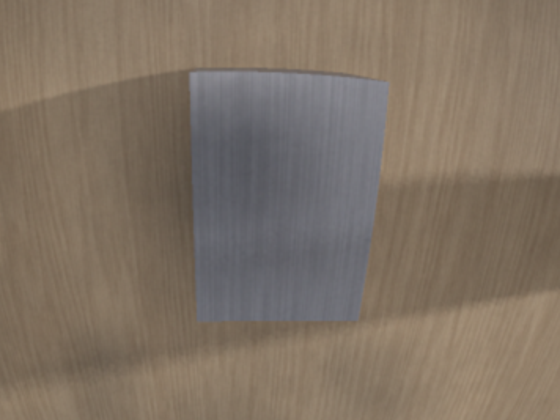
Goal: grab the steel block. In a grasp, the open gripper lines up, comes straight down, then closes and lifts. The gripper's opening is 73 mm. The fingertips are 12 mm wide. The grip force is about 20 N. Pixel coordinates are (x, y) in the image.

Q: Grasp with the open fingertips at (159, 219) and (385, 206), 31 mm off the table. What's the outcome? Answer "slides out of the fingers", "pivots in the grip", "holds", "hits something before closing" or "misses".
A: holds
